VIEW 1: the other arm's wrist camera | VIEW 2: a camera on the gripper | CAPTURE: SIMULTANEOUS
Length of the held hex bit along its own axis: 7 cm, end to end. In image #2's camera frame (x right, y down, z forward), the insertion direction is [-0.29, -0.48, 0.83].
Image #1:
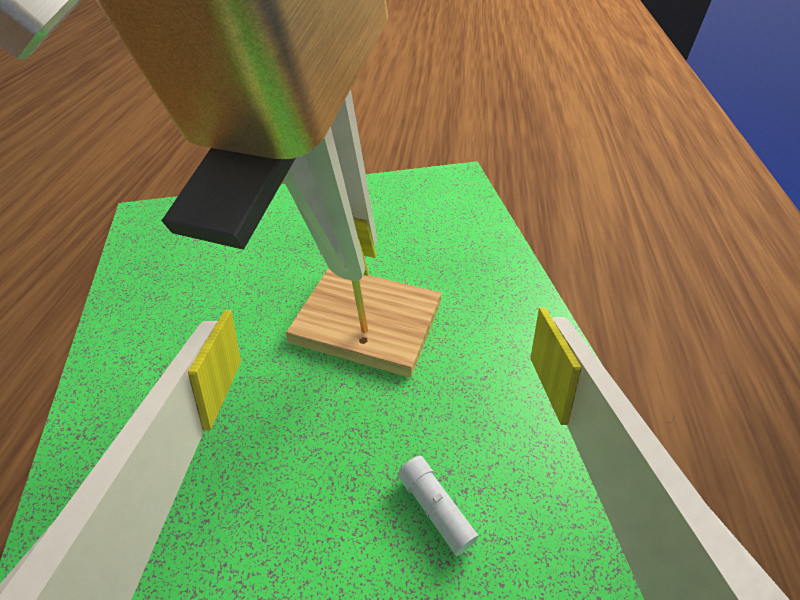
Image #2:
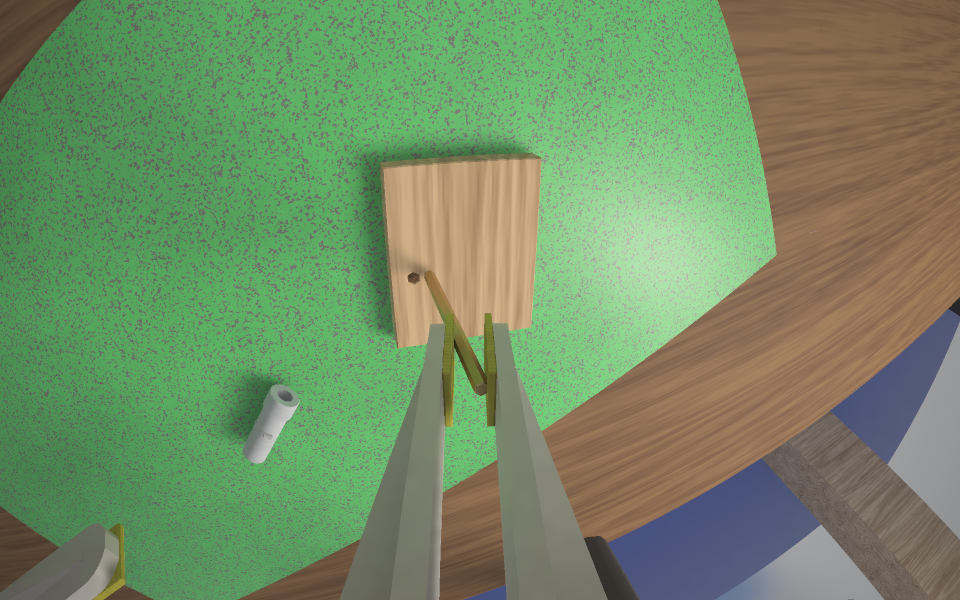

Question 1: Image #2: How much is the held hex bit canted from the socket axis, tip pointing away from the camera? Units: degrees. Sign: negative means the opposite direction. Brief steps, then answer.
If it were straight, the held hex bit would be seen about 28° from end-on
It's seen about 24° from end-on
Its back end leans 28 - 24 = 4° toward the camera, so its tip points away from the camera
Answer: +4
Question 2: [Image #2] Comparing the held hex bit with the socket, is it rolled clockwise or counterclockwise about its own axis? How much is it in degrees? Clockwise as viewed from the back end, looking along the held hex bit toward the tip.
10° clockwise
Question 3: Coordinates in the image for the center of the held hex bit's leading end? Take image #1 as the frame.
x=364, y=330
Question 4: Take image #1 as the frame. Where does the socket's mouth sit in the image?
x=363, y=340
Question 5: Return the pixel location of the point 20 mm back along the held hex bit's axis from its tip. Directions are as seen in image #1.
x=360, y=304
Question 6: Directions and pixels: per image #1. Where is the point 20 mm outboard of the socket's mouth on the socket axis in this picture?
x=360, y=314
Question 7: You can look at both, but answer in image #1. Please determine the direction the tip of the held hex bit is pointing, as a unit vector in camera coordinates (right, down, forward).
[0.06, 0.68, 0.73]
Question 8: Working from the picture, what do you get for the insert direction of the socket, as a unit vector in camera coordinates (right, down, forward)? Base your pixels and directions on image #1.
[0.00, 0.69, 0.73]
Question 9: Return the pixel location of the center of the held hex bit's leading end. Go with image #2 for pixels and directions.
x=429, y=275
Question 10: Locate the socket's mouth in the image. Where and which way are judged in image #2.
x=413, y=278
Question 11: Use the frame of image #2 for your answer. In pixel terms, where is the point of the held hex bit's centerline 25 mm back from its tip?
x=443, y=305
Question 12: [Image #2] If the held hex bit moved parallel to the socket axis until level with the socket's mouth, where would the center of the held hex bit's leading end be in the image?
x=428, y=273
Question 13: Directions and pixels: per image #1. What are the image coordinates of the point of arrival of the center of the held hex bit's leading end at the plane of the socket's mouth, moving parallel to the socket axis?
x=365, y=332
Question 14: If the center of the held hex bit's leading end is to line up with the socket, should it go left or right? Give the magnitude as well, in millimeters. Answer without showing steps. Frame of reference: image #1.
1.4 mm left
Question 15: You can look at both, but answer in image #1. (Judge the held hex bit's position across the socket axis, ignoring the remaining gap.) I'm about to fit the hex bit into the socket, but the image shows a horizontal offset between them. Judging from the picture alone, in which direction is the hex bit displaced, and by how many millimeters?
Right, 1.4 mm.
